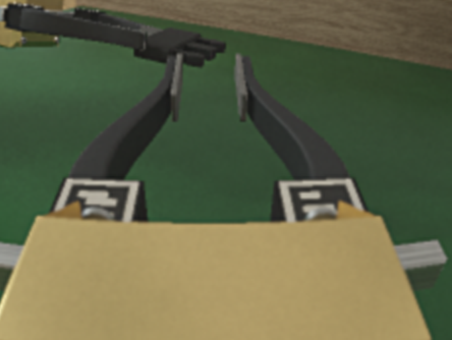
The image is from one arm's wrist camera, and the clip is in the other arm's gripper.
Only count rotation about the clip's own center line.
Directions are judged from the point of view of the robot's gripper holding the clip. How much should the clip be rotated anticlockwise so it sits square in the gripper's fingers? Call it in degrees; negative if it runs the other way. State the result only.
13.2
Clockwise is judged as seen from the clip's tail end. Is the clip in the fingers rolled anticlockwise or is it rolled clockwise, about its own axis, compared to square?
clockwise
